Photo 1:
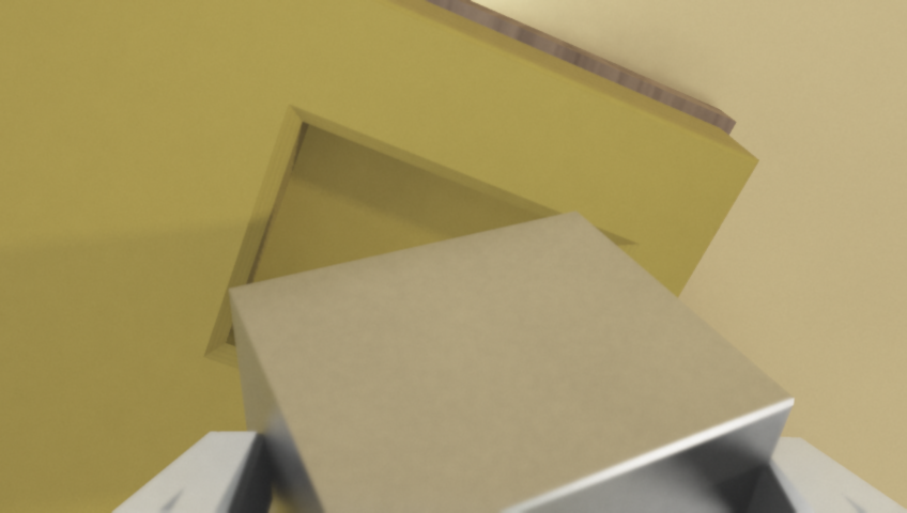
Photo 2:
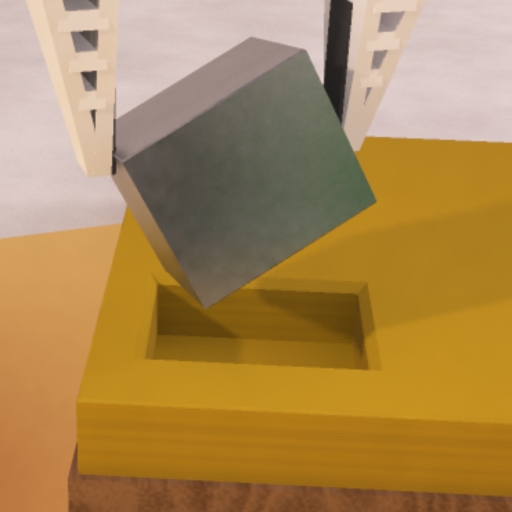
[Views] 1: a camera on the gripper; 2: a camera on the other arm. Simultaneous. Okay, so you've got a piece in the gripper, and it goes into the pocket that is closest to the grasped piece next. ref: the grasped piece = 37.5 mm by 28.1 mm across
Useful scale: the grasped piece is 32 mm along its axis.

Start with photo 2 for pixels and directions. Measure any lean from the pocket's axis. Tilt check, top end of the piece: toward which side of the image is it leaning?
Left

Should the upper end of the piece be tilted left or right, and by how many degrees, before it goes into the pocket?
Right, 28.8 degrees
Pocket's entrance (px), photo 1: (414, 302)
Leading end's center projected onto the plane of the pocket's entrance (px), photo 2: (260, 326)
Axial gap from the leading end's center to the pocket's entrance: 19 mm
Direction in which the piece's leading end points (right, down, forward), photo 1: [-0.45, -0.52, 0.73]
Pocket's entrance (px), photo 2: (257, 317)
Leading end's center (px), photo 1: (413, 351)
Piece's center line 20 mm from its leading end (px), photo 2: (219, 150)

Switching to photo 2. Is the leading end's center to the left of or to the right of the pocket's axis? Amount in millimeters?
1 mm right

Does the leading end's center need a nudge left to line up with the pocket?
Yes
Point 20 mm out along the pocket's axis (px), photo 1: (406, 384)
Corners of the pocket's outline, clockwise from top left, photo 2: (157, 276), (358, 285), (370, 365), (143, 353)
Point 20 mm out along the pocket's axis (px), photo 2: (262, 227)
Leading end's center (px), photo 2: (266, 238)

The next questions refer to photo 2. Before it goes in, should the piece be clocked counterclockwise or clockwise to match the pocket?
clockwise

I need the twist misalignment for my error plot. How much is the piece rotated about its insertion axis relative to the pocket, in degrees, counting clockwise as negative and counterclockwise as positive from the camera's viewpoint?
21.9°
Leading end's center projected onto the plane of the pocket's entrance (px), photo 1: (420, 276)

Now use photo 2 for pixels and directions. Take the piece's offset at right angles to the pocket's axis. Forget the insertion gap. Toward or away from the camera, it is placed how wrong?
Too much toward the camera

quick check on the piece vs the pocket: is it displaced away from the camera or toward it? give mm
toward the camera, 4 mm
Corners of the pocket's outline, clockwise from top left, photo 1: (299, 125), (618, 251), (510, 449), (221, 350)
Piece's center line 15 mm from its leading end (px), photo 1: (477, 447)
